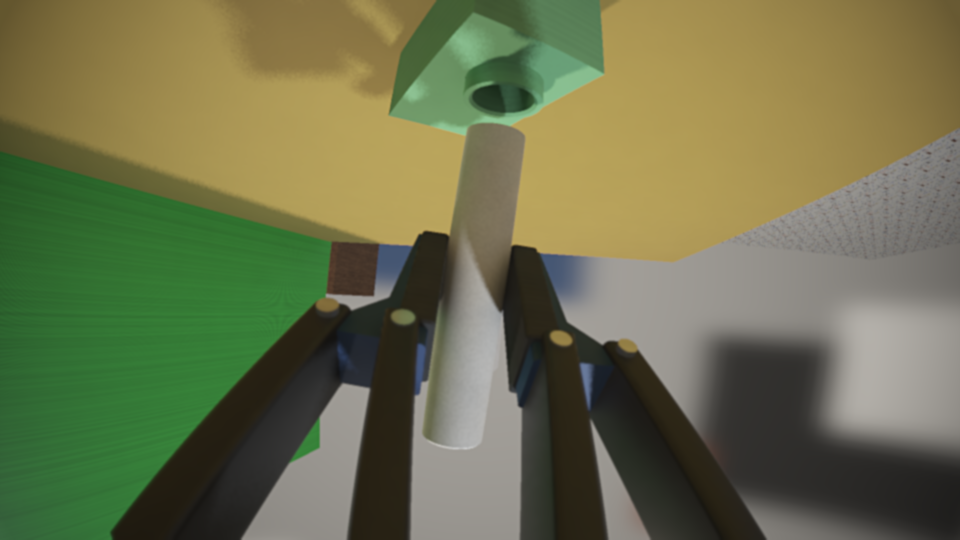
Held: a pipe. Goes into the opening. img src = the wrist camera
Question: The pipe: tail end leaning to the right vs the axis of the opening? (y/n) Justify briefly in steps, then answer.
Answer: Tip at [496, 135]
50 mm back along its center line: [472, 297]
If it were straight, that would be at [481, 298]
The difference has a component of 10.0 px to the left
At about 3.46 px/mm, that's 10.0 / 3.46 = 2.9 mm
Its tail end leans asin(2.9 / 50) = 3° that way, so its tip points to the right
=> no

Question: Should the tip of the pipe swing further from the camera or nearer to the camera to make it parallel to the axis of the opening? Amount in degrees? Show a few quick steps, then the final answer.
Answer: If it were straight, the pipe would be seen about 66° from end-on
It's seen about 68° from end-on
Its tail end leans 68 - 66 = 2° further from the camera, so its tip points nearer to the camera
=> further, 2 deg
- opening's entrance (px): [503, 101]
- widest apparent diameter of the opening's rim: 63 px
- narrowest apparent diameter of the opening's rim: 29 px
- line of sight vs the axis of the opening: 61 deg
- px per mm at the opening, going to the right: 3.2
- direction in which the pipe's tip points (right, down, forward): [0.14, -0.99, 0.04]
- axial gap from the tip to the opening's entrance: 12.1 mm
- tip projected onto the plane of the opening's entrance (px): [498, 101]
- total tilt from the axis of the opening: 4 deg
